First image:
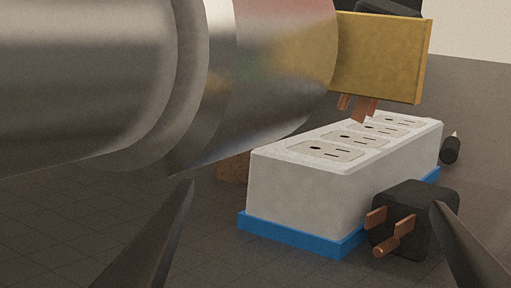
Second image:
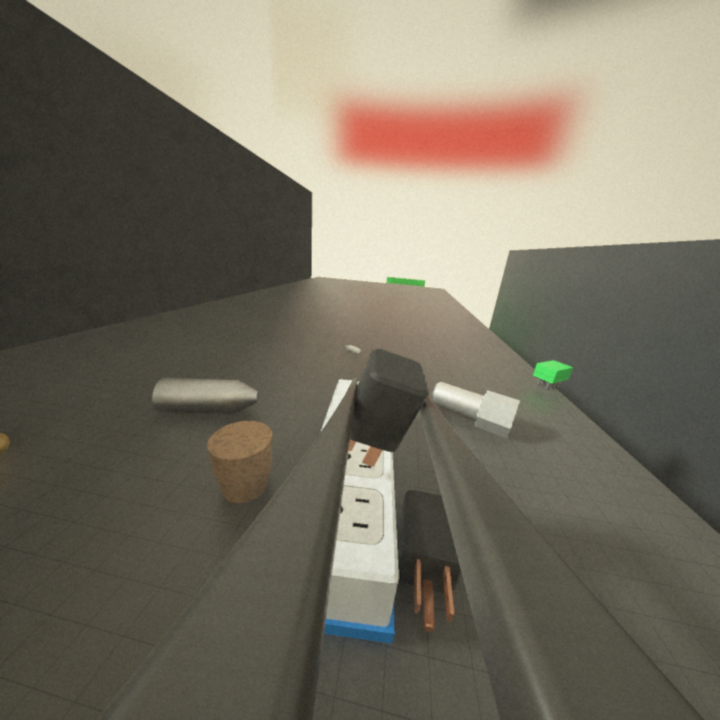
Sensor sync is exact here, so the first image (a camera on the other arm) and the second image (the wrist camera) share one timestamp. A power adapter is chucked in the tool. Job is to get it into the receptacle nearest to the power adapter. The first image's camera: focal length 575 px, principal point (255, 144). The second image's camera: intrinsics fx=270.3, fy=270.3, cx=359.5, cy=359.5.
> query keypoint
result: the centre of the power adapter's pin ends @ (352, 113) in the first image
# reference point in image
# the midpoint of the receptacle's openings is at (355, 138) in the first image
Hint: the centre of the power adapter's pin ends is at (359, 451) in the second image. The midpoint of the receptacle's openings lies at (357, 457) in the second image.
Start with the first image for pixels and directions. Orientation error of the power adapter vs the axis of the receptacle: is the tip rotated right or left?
Left

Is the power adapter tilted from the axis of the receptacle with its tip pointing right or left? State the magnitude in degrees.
Left, 12 degrees

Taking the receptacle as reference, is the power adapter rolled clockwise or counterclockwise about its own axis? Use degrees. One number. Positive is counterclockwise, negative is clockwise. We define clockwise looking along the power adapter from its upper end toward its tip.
1

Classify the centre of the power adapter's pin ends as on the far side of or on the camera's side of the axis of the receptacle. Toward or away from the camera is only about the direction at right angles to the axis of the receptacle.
Camera's side

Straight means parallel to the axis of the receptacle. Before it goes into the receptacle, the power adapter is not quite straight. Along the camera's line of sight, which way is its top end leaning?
Toward the camera

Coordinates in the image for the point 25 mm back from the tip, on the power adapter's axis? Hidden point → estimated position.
(369, 65)

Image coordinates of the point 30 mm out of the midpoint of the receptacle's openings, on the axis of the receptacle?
(363, 79)

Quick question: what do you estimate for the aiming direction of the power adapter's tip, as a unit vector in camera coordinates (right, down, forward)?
[-0.25, 0.86, 0.45]

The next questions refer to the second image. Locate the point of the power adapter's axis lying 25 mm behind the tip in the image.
(376, 416)

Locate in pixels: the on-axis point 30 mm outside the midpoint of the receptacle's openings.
(361, 413)

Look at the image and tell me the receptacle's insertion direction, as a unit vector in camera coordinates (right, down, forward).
[-0.08, 0.93, 0.37]

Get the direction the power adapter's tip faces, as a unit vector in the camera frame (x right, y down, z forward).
[-0.33, 0.82, 0.47]

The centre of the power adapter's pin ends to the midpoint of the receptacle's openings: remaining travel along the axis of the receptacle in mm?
14.6 mm

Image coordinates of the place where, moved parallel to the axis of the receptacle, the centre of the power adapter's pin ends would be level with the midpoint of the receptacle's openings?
(356, 473)

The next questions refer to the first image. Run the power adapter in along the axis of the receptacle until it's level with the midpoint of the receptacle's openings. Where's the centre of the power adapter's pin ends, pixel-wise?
(348, 142)
